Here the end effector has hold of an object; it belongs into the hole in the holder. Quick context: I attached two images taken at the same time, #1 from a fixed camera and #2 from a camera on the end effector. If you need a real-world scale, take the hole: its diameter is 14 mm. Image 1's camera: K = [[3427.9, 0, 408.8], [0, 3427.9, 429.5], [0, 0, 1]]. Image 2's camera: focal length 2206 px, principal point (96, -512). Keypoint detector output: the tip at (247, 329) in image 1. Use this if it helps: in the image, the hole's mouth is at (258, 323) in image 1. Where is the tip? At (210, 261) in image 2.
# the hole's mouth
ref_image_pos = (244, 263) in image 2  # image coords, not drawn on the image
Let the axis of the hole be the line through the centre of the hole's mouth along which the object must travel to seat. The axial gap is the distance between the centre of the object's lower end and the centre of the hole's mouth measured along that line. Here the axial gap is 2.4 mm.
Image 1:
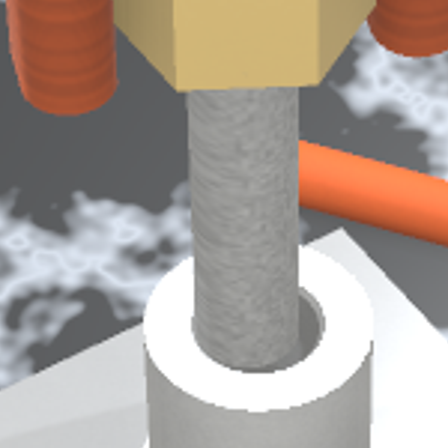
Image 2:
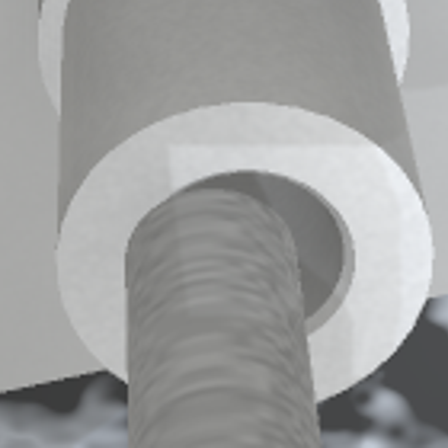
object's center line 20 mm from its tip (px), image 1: (245, 204)
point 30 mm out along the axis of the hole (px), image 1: (255, 133)
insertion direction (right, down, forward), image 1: [-0.02, 0.65, 0.76]
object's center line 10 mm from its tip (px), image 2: (218, 364)
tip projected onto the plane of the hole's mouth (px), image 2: (209, 238)
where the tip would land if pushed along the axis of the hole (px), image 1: (247, 343)

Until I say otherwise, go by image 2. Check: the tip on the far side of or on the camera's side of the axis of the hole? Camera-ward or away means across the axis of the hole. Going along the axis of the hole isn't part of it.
camera's side

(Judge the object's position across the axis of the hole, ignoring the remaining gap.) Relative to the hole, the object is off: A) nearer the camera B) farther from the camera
A

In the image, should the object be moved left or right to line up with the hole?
Right

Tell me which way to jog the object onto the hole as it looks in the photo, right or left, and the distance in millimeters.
Right, 2.3 millimeters

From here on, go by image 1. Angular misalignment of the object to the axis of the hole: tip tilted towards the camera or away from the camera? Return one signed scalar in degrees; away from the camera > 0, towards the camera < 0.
0
